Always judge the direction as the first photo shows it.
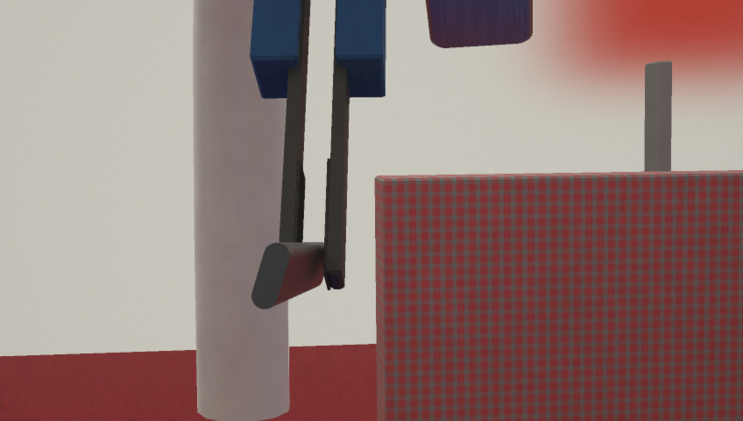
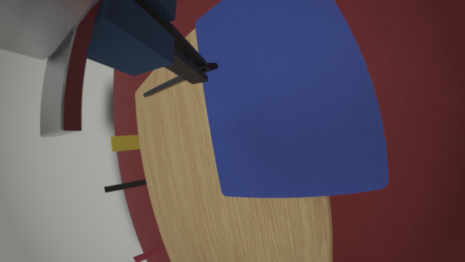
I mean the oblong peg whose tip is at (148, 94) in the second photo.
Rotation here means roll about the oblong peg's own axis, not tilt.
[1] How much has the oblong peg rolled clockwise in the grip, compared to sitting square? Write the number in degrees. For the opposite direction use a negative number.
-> 17
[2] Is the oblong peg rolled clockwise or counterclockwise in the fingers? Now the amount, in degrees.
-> 17 degrees clockwise
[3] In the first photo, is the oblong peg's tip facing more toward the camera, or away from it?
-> Toward
